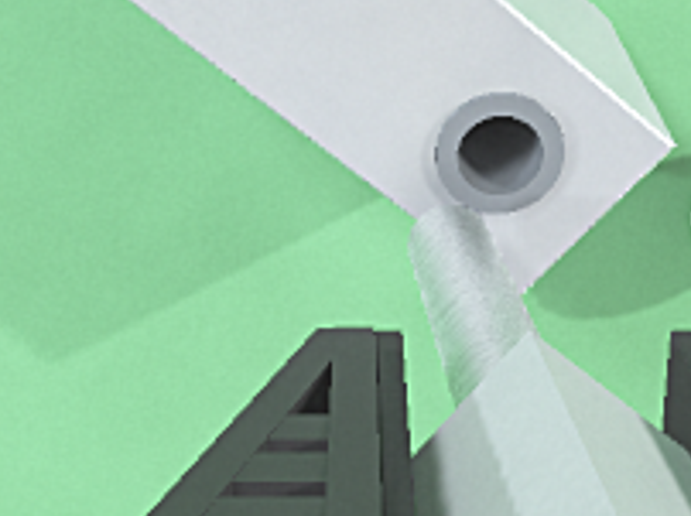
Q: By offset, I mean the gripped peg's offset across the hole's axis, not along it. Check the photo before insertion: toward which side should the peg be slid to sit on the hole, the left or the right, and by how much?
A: The right, 7.0 mm

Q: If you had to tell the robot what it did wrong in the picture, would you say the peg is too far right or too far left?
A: I'd say it's too far left.

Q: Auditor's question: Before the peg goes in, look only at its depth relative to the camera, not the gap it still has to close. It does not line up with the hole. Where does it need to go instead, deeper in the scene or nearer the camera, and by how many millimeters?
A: Nearer the camera, 6.5 mm

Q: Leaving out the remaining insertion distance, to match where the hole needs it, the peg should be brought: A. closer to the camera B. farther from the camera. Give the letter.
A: A

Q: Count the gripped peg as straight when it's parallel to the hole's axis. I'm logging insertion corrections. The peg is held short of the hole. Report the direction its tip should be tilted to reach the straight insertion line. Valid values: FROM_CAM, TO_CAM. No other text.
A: TO_CAM

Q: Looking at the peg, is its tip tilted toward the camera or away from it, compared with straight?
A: away

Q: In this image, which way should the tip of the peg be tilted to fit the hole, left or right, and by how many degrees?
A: Right, 5 degrees
